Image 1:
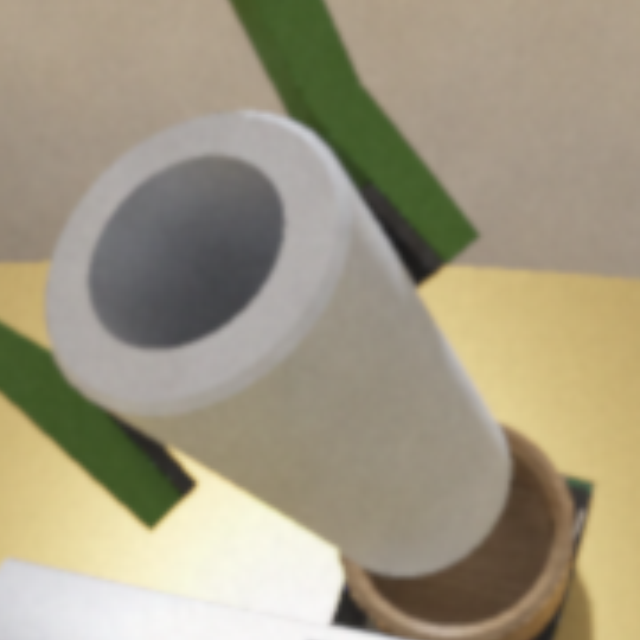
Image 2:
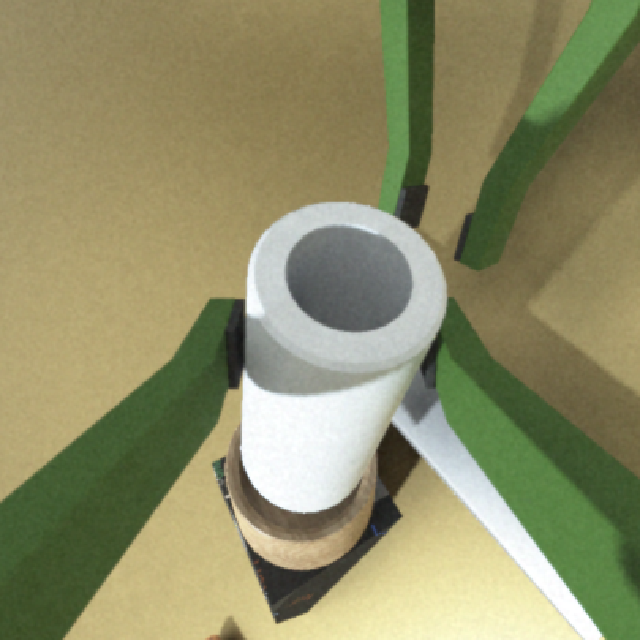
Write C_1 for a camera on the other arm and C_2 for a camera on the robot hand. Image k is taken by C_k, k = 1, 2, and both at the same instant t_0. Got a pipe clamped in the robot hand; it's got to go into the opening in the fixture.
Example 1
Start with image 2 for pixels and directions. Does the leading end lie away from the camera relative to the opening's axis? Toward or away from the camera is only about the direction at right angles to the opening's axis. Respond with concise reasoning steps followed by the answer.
Image 2: leading end at (305, 440), opening at (301, 457)
Image 1: leading end at (408, 475), opening at (452, 526)
Let g be the gap along the axis, d the offset away from image 2's camera, and s the offset to the right in image 2
s ≈ 1.8 mm
In image 2 it looks 4.4 mm out along the axis: 0.4 g + 0.92 d - 0.01 s = 4.4
In image 1 it looks 11.5 mm out along the axis: 0.27 g - 0.8 d - 0.53 s = 11.5
Solving: g = 26.4 mm, d = -6.7 mm
Final answer: no
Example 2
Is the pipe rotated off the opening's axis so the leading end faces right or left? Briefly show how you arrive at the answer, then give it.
Leading end at (305, 440)
50 mm back along its center line: (325, 365)
If it were straight, that would be at (299, 346)
The difference has a component of 24.4 px right
At about 4.16 px/mm, that's 24.4 / 4.16 = 5.9 mm
Its rear end leans asin(5.9 / 50) = 7° that way, so its leading end points left
Final answer: left
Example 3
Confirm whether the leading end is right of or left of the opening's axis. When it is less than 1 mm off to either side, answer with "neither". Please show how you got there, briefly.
Leading end at (305, 440), opening at (301, 457)
Gap along the axis ≈ 26.1 mm
Pushed straight in, it lands at (308, 477)
Its miss has a component of 5.3 px right
Scale that way ≈ 3.0 px/mm
Offset = 5.3 / 3.0 = 1.8 mm
Final answer: right
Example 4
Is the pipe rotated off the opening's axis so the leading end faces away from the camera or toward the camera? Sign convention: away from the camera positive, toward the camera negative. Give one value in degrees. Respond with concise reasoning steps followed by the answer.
Leading end at (305, 440)
50 mm back along its center line: (325, 365)
If it were straight, that would be at (299, 346)
The difference has a component of 19.7 px toward the camera
At about 3.67 px/mm, that's 19.7 / 3.67 = 5.4 mm
Its rear end leans asin(5.4 / 50) = 6° that way, so its leading end points away from the camera
Final answer: 6
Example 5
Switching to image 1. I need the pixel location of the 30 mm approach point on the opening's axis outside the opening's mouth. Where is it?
(439, 482)
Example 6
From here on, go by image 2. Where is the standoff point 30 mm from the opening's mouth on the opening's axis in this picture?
(297, 414)
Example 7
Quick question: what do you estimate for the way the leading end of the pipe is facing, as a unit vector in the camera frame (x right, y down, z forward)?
[-0.13, 0.68, 0.72]
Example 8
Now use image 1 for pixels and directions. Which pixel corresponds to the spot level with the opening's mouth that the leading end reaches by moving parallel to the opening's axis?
(424, 513)
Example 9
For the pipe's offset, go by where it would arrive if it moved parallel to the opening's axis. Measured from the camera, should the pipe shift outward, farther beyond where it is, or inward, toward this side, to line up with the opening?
Inward
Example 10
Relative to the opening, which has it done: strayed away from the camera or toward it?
away
